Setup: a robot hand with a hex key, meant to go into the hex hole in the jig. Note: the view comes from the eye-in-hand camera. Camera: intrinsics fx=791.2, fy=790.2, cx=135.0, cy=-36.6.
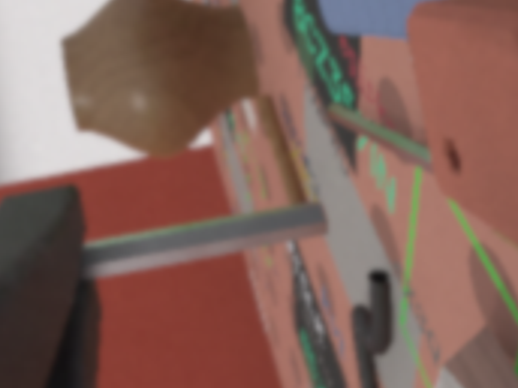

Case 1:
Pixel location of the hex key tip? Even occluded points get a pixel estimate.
(324, 216)
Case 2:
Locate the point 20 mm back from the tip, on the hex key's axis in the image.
(197, 240)
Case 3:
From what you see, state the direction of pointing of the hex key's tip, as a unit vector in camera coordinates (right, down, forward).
[0.98, -0.18, 0.00]
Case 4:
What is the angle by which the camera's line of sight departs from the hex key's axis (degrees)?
81
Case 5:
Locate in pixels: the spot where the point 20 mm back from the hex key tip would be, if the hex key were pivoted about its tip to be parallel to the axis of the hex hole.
(197, 242)
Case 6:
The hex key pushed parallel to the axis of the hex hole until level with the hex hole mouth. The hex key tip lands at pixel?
(449, 191)
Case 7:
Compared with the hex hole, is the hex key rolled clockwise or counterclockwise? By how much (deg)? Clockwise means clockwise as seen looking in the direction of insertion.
Can't tell exactly from this view: somewhere between 24° clockwise and 15° counterclockwise. A closer look or another angle would help.
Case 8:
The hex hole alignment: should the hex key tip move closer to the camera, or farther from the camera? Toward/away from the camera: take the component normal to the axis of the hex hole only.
Closer
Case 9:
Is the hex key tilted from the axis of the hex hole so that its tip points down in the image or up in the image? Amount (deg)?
1° down
